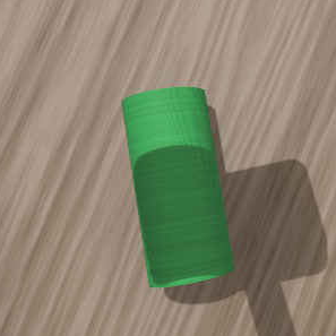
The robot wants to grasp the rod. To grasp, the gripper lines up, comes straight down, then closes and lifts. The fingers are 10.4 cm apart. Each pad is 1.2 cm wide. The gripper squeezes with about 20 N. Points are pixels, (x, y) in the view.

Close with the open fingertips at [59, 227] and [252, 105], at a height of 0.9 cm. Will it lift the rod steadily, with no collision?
Yes
